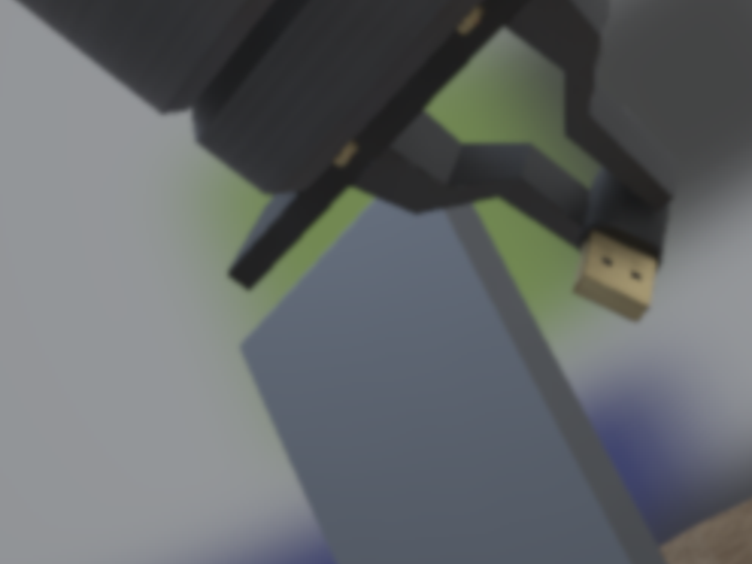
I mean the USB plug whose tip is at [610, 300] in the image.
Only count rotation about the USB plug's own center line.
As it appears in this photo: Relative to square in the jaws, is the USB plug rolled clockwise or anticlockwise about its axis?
anticlockwise
